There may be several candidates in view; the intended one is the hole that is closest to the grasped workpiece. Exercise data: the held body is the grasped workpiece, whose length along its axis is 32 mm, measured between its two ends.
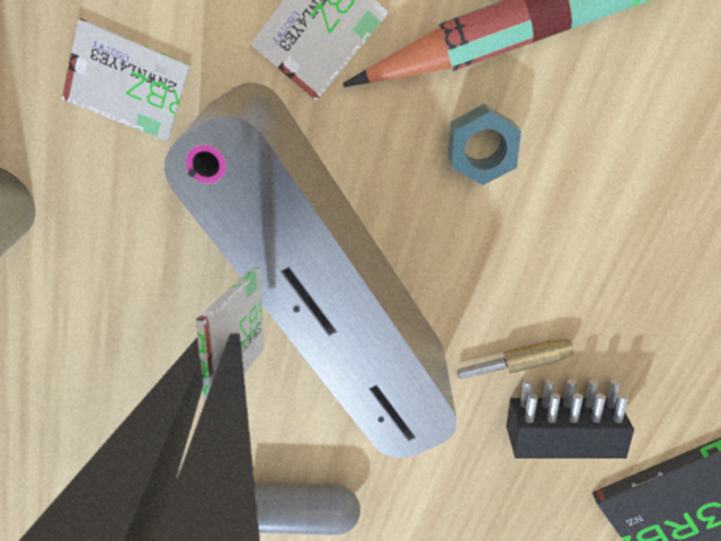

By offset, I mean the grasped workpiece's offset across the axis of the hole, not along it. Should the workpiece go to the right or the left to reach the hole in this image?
The right
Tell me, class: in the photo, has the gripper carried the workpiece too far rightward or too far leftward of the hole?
It has carried it too far leftward.
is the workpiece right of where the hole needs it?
no
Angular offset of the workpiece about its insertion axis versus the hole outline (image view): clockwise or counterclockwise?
clockwise
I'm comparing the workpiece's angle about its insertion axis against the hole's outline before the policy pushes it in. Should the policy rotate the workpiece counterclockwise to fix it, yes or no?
Yes.
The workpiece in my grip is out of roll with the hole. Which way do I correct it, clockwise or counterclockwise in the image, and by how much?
Counterclockwise, by 31°.
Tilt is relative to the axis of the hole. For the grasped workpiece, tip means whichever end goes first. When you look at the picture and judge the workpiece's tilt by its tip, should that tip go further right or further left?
The tip should go further left.
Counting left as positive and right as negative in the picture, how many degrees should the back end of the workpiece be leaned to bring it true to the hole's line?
-15°
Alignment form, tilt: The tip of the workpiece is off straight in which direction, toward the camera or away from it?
The tip is off straight by 3° away from the camera.
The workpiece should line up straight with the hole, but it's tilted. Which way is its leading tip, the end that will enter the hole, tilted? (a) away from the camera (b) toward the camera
a
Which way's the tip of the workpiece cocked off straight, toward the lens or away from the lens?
Away
